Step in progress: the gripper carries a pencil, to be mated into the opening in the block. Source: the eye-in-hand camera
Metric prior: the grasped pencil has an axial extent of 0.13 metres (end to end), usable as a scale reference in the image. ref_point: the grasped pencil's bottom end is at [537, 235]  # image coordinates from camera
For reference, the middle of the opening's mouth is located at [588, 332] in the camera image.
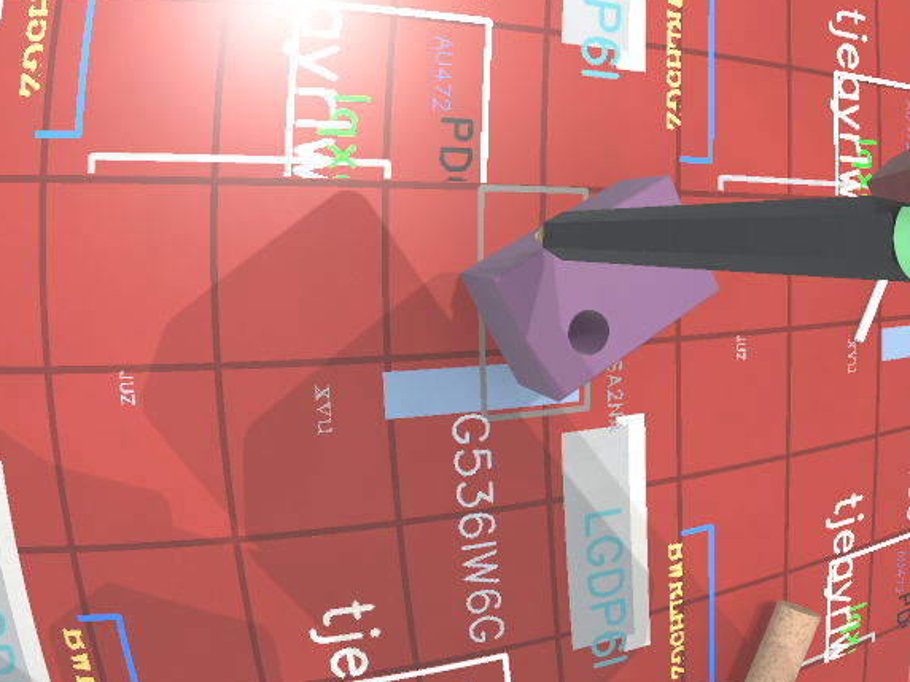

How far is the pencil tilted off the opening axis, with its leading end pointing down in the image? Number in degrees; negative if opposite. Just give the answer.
0
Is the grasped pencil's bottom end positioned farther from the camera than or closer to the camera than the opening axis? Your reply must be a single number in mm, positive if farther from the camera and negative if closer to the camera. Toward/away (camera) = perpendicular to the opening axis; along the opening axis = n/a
-18.9
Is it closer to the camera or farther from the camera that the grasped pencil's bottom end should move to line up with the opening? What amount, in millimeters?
Farther, 18.9 mm
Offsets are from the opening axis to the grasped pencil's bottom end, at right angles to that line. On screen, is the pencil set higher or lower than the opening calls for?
higher
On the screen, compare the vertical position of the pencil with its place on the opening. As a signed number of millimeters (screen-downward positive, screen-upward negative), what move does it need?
+22.1 mm
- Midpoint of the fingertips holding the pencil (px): [902, 233]
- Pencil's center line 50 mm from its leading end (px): [640, 236]
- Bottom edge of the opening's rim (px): [586, 355]
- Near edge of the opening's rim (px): [568, 330]
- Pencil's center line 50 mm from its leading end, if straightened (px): [640, 236]
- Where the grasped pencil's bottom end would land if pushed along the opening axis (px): [532, 235]
